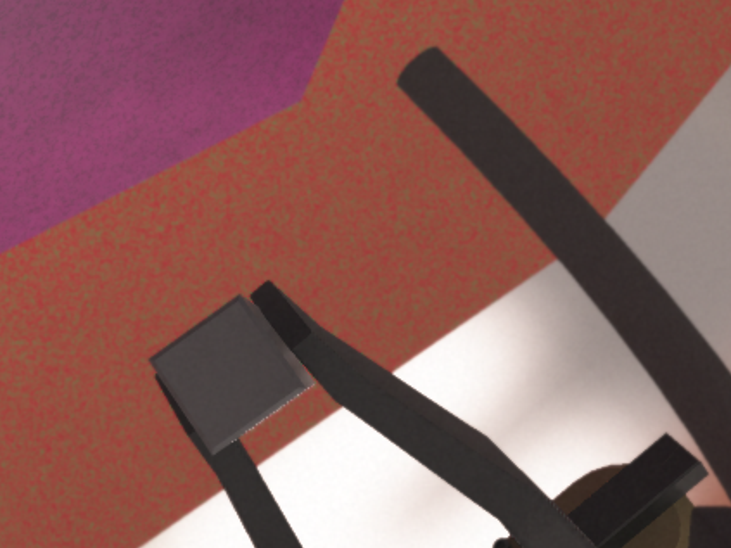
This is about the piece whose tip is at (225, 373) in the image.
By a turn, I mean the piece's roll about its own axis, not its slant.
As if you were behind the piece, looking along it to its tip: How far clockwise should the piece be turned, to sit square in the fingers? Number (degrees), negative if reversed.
4
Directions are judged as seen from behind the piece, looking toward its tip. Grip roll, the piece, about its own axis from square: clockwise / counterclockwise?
counterclockwise
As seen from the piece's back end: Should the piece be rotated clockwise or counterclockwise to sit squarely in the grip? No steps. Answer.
clockwise
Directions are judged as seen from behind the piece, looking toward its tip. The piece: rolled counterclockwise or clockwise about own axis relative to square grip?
counterclockwise
